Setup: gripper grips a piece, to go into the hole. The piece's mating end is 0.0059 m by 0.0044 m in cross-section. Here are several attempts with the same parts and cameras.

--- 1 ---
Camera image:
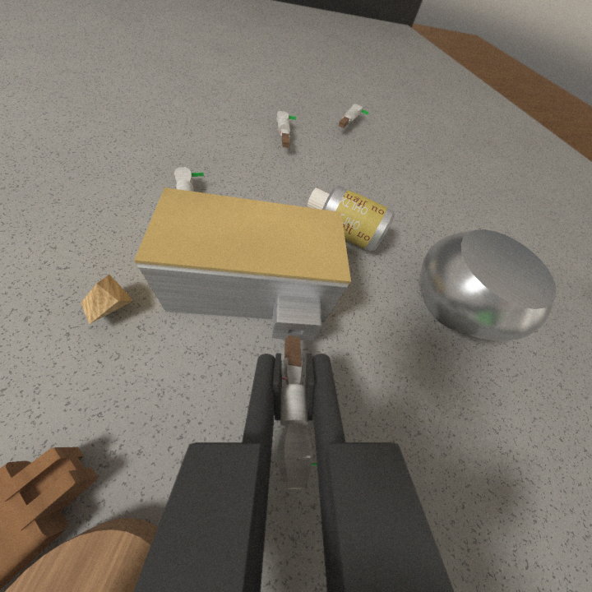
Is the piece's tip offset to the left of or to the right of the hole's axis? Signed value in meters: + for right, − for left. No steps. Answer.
-0.0015
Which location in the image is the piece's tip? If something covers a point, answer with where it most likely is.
[292, 338]
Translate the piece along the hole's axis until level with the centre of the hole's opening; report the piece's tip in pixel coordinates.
[292, 333]
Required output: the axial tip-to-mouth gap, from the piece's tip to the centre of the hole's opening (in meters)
0.0028 m

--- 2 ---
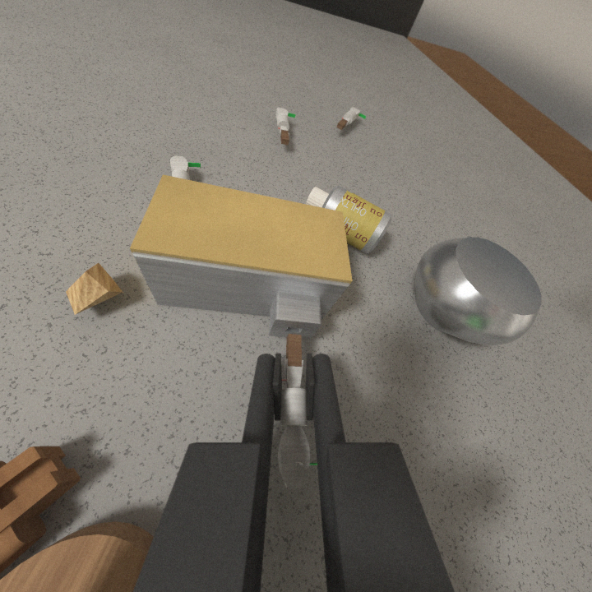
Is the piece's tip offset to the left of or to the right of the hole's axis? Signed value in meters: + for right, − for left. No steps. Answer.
-0.0001
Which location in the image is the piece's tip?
[293, 335]
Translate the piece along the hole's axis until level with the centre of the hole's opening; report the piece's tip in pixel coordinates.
[293, 330]
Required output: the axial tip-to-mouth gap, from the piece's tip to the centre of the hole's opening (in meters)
0.0028 m

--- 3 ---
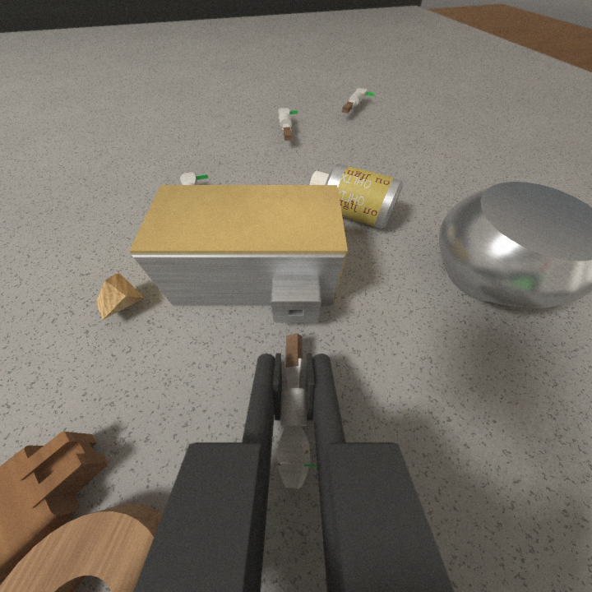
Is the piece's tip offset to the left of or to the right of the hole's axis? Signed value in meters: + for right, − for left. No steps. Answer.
-0.0008
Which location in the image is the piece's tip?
[294, 335]
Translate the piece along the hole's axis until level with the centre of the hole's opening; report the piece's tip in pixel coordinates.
[294, 321]
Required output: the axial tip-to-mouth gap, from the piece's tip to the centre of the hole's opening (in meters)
0.0073 m

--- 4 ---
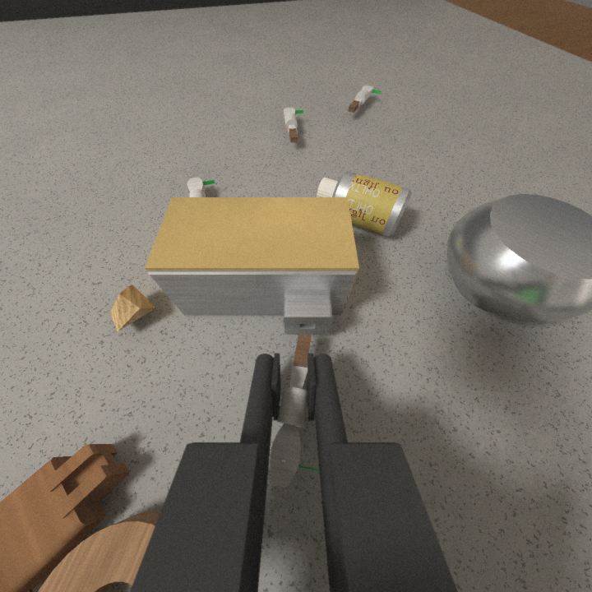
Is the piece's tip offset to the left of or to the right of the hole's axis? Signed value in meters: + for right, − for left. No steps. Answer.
-0.0012
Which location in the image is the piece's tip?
[304, 336]
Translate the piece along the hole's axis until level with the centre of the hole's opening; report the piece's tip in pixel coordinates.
[304, 328]
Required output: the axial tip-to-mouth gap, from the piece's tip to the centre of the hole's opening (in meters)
0.0038 m

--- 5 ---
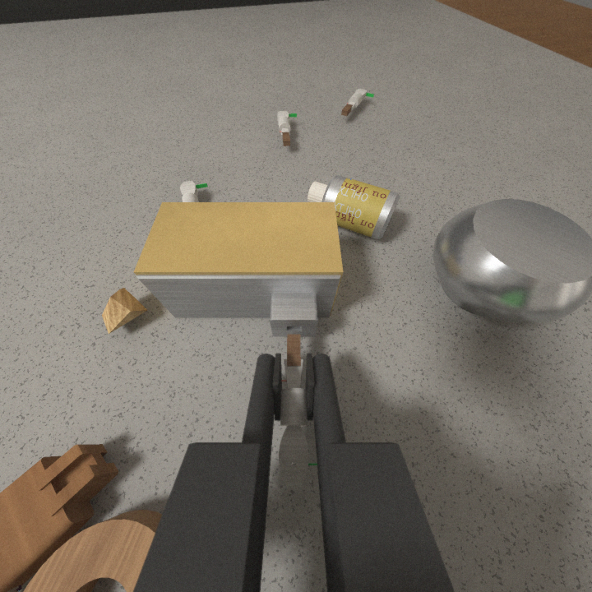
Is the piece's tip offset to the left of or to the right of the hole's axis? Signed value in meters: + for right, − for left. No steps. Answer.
0.0000
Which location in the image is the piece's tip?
[293, 335]
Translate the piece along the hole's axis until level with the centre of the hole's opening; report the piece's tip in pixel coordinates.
[293, 328]
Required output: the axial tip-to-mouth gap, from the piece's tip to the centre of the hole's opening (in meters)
0.0035 m

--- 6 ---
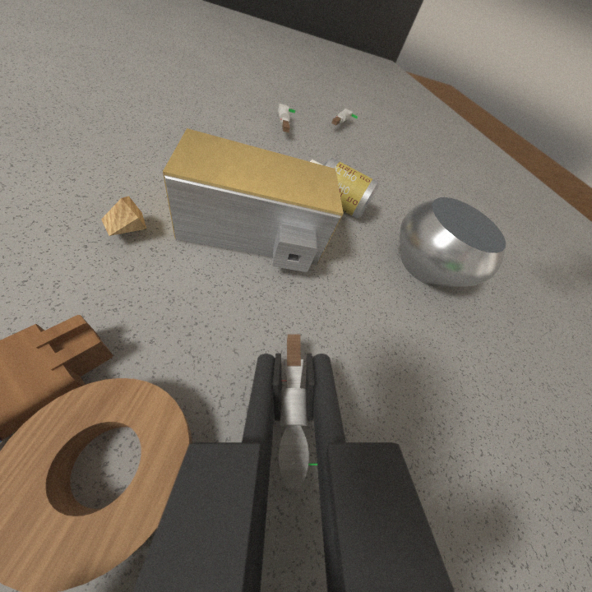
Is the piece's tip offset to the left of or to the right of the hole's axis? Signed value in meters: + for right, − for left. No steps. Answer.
0.0000
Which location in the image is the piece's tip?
[293, 335]
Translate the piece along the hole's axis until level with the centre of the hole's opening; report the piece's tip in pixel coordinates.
[294, 263]
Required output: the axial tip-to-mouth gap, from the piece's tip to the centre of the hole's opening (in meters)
0.0442 m

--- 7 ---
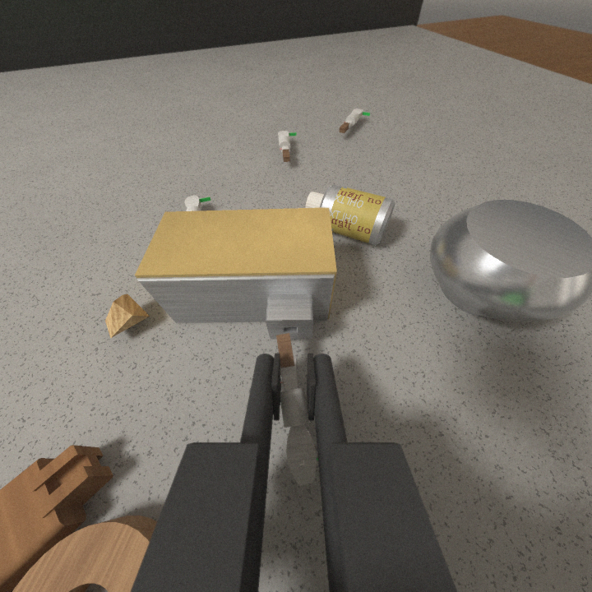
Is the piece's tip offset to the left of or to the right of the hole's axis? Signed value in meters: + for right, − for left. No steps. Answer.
-0.0032
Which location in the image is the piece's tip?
[283, 335]
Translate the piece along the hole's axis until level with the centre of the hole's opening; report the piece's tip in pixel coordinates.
[283, 328]
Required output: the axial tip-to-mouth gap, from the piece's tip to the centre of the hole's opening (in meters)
0.0037 m

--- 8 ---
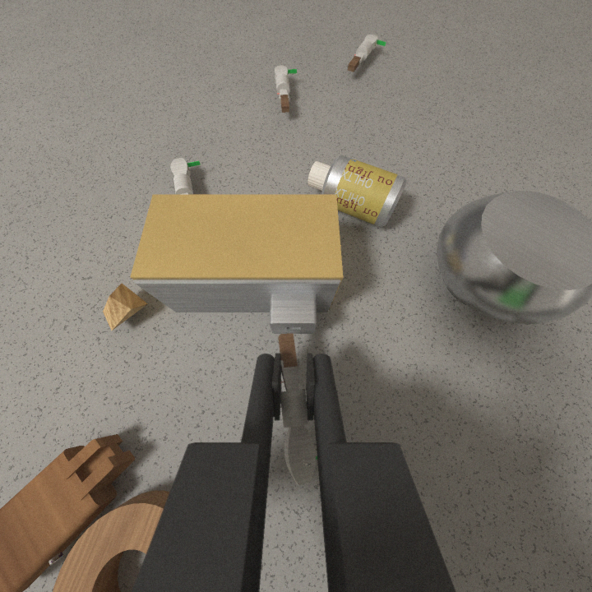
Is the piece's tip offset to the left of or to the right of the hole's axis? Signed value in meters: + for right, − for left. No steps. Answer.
-0.0034
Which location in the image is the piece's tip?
[285, 334]
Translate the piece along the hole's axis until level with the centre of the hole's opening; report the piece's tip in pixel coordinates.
[285, 326]
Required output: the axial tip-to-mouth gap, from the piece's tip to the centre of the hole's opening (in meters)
0.0040 m
